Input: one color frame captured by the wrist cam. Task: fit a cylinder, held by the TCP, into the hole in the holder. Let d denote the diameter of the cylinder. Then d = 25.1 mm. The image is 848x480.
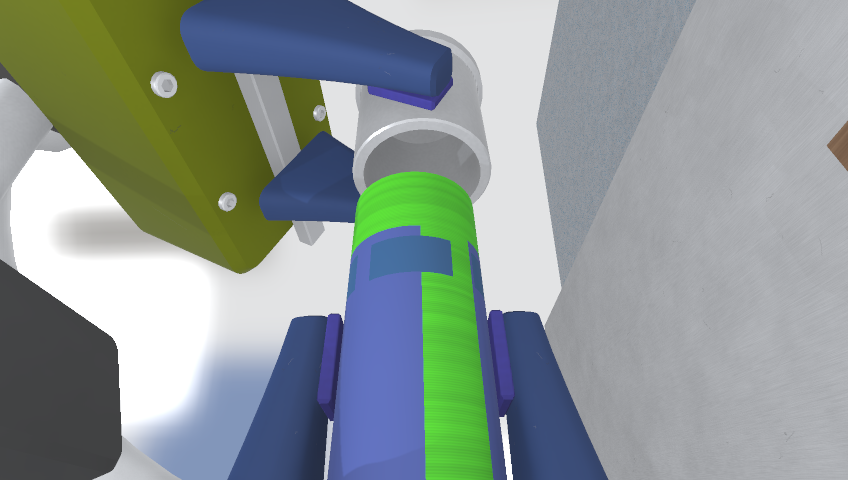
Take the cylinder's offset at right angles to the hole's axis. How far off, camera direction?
4 mm too far from the camera.

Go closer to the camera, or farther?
Closer.

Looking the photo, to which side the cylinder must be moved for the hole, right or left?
Right

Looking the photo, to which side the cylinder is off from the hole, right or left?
Left

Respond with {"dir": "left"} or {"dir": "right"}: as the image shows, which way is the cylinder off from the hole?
{"dir": "left"}
